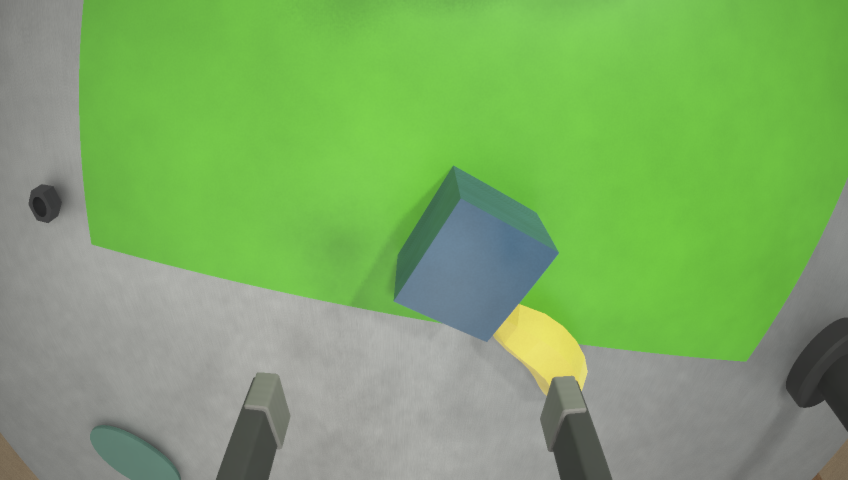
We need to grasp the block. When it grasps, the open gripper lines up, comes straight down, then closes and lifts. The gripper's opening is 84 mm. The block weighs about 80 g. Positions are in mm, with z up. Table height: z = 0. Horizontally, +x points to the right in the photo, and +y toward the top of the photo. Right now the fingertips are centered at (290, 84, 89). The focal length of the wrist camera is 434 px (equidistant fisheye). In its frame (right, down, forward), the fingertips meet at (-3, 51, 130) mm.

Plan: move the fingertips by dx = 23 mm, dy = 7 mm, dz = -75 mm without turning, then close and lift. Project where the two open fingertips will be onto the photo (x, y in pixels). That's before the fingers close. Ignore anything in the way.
(374, 260) and (558, 261)

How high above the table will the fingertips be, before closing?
14 mm

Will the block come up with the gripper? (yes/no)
yes
